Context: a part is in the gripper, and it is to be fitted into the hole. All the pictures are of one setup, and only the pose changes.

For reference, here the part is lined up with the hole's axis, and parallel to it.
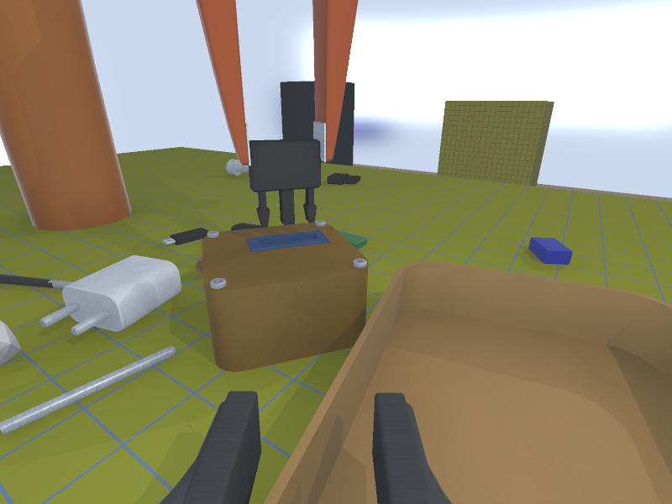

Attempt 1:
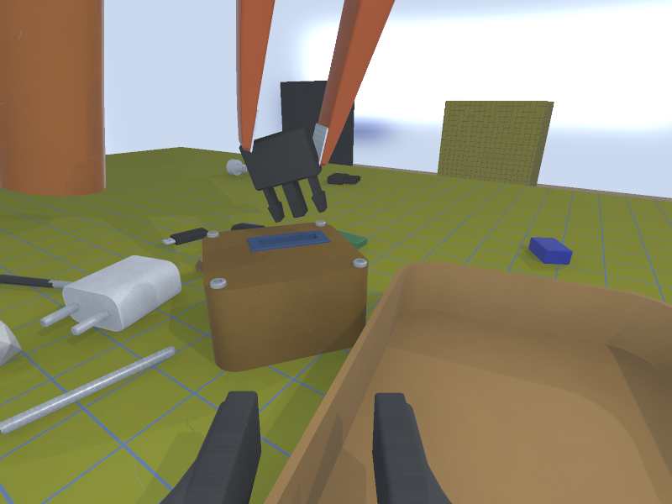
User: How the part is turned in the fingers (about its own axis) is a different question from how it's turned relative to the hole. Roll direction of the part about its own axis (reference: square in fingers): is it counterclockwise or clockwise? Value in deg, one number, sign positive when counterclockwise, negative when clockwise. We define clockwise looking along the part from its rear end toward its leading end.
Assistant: -34
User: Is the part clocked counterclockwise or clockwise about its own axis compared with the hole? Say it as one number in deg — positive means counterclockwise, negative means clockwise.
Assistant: -32
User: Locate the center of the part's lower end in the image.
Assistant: (301, 214)
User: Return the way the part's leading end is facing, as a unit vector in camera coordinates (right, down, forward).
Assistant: [0.29, 0.88, 0.38]

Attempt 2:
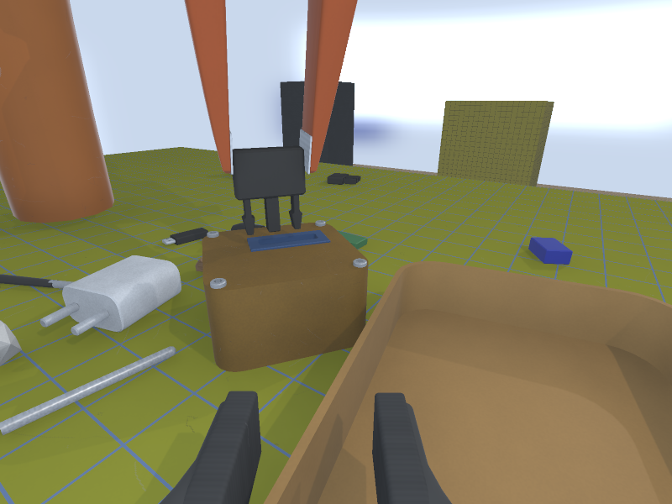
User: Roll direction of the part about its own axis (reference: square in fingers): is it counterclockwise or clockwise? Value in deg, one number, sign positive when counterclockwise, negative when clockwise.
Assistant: 0
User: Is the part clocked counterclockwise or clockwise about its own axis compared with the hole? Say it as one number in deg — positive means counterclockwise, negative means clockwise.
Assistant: 1
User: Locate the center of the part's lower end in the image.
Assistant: (273, 229)
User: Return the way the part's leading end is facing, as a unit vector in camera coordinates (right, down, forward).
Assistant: [0.01, 0.93, 0.37]

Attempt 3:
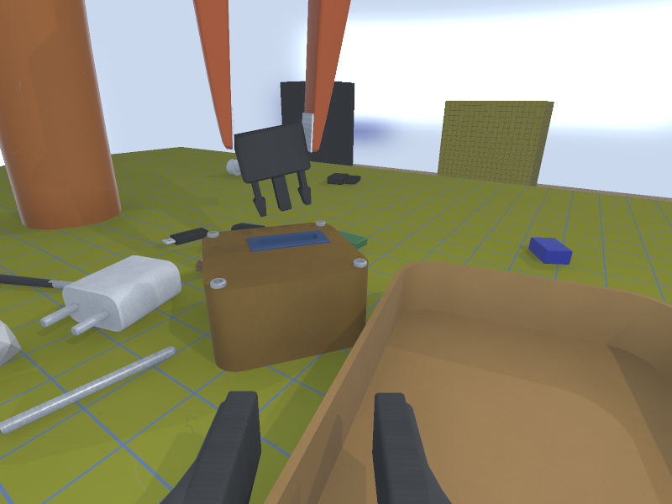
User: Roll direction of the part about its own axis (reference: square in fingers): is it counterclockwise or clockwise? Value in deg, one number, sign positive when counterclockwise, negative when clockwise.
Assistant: 0
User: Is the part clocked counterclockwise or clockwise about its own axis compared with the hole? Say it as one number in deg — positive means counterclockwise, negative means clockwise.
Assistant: 0
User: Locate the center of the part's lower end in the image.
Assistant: (285, 208)
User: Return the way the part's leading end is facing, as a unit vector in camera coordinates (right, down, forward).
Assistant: [0.16, 0.90, 0.40]

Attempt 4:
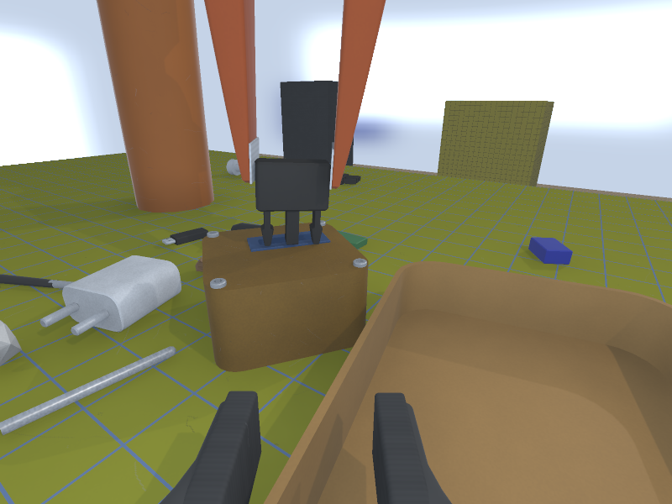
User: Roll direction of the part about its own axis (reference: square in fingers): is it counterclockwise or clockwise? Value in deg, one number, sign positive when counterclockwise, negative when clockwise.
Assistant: 13
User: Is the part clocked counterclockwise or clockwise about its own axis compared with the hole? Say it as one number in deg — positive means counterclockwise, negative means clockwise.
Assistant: -6
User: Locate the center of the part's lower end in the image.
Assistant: (291, 242)
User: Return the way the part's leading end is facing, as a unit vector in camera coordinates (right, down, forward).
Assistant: [-0.07, 0.90, 0.43]
